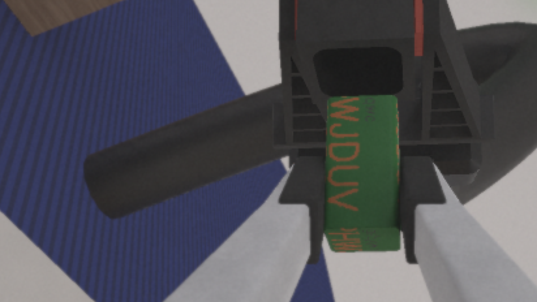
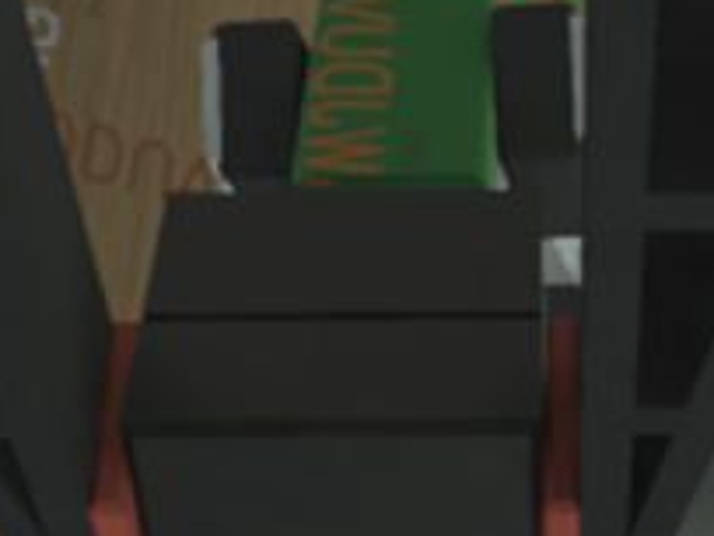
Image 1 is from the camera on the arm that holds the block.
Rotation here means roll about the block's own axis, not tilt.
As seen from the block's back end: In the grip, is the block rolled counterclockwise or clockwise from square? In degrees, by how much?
Counterclockwise, 4 degrees

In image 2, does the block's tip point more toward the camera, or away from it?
Toward
